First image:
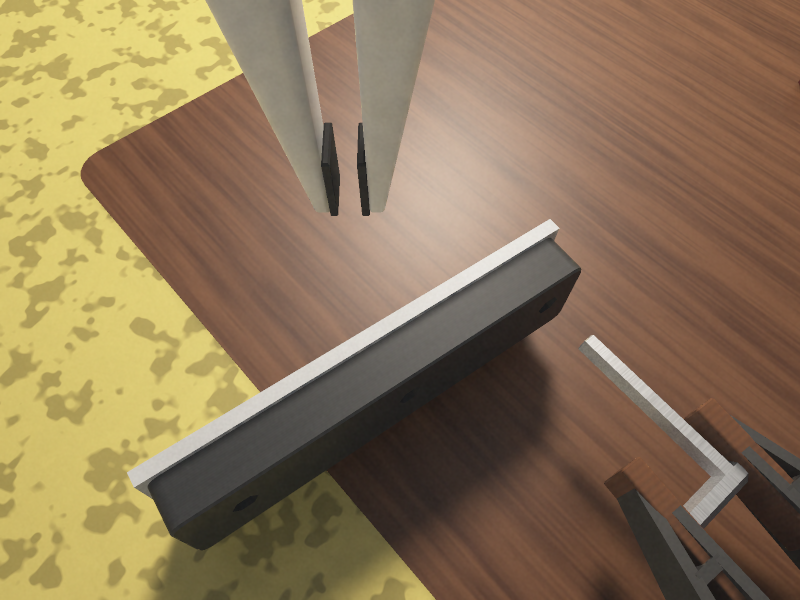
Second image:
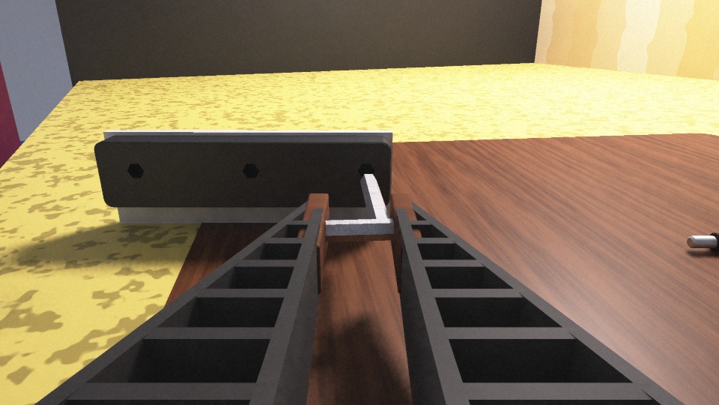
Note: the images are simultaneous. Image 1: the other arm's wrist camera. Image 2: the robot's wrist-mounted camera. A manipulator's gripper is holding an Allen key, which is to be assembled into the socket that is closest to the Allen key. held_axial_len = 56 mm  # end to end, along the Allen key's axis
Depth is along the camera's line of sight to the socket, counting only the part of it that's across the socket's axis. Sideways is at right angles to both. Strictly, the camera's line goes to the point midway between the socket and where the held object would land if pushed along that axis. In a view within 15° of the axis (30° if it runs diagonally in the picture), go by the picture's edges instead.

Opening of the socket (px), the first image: (547, 305)
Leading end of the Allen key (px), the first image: (585, 341)
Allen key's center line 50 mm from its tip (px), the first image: (721, 471)
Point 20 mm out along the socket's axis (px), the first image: (591, 352)
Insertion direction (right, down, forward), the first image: [-0.57, -0.72, 0.40]
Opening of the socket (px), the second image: (366, 171)
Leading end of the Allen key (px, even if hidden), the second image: (368, 180)
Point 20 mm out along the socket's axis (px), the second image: (366, 184)
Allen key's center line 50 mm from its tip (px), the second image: (381, 226)
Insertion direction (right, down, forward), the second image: [0.00, -0.35, 0.94]
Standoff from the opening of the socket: 16.3 mm
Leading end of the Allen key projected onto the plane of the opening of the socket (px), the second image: (367, 169)
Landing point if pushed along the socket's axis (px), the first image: (549, 303)
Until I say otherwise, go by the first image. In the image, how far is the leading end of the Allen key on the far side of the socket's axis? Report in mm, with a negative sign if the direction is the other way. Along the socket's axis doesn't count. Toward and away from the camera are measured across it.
-0.2
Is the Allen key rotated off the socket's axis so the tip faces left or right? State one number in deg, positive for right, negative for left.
-4
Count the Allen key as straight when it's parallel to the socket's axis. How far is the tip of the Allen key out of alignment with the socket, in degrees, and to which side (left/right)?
4 degrees, left
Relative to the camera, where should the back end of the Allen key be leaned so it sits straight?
Toward the camera
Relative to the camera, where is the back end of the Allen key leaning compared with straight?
Away from the camera
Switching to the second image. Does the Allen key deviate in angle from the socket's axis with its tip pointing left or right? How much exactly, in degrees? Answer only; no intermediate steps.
Left, 4 degrees
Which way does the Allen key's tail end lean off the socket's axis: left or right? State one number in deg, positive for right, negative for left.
+4
